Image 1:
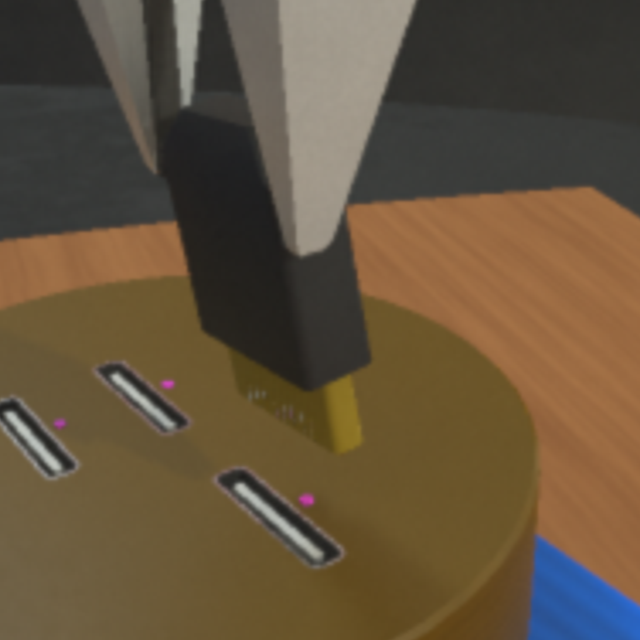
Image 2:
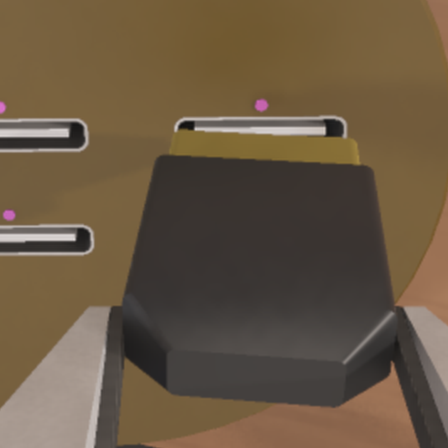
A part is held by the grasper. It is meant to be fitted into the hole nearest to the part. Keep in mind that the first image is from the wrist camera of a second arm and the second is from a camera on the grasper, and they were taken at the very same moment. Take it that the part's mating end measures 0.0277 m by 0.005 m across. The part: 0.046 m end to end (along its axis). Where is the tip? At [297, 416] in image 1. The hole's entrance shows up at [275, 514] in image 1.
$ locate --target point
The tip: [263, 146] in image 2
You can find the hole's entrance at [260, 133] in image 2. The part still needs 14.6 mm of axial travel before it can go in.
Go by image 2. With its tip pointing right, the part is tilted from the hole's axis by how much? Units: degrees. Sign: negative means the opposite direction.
7
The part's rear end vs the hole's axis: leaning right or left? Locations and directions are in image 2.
left
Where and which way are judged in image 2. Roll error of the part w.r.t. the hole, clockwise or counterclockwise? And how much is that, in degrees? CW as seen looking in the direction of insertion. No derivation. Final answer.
clockwise, 1 deg
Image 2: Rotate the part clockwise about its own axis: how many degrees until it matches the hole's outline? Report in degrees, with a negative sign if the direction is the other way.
-1
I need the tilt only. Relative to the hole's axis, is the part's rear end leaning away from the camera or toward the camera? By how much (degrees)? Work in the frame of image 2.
away, 4 deg
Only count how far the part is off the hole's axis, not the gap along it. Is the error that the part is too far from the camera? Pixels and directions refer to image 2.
No
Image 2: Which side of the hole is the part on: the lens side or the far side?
the lens side
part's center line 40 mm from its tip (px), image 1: [242, 150]
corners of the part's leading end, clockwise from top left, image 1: [234, 392], [262, 379], [367, 442], [337, 458]
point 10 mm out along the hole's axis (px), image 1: [271, 457]
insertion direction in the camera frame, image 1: [0.03, 0.85, 0.52]
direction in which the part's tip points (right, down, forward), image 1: [0.15, 0.86, 0.49]
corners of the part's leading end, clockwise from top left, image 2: [172, 128], [357, 137], [355, 165], [173, 155]
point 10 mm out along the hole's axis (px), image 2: [265, 162]
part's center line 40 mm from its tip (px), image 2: [256, 340]
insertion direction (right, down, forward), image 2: [0.00, -0.36, 0.93]
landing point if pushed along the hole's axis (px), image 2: [256, 105]
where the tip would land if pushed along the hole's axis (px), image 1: [302, 499]
